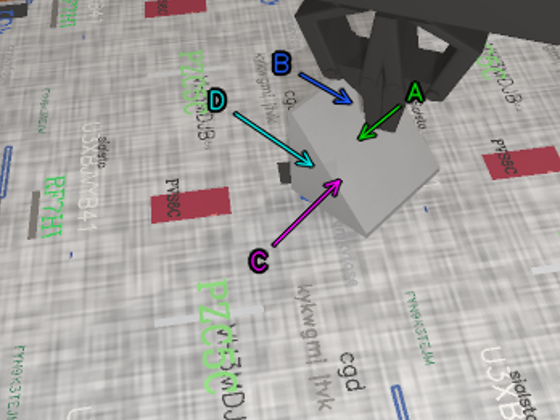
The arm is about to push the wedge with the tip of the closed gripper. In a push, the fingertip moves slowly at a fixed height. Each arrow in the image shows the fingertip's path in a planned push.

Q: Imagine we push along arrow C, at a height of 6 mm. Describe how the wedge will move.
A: It slides along with almost no turn.
